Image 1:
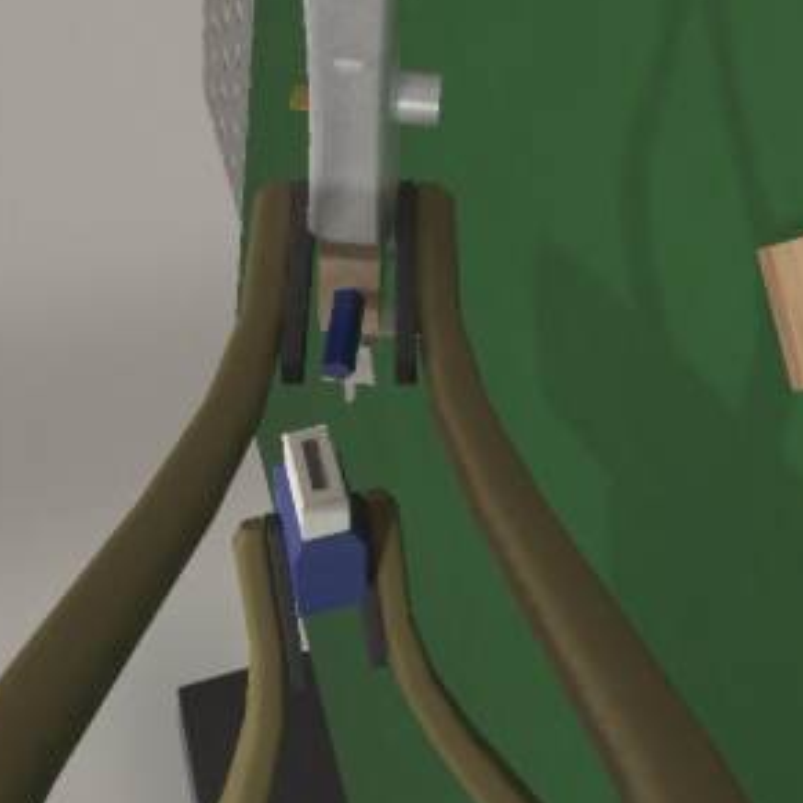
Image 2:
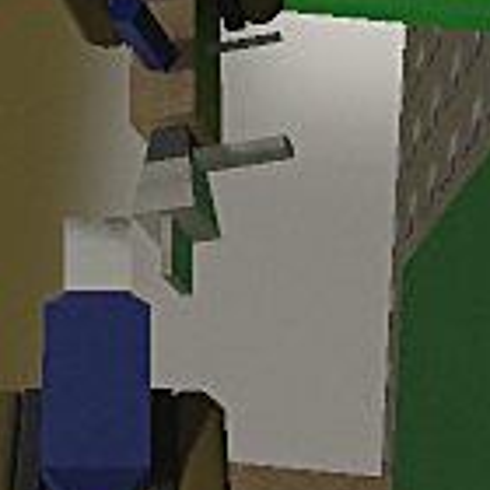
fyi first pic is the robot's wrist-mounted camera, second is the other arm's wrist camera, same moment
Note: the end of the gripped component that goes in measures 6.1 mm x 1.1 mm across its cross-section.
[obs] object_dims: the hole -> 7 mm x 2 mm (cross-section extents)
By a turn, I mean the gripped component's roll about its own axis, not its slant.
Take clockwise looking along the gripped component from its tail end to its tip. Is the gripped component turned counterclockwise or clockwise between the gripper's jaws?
Clockwise
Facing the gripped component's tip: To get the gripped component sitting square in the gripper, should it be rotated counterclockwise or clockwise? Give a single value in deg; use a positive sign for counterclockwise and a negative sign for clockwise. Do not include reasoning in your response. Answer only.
-5
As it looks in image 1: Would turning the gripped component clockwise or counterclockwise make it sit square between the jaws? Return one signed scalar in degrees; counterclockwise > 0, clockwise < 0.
5
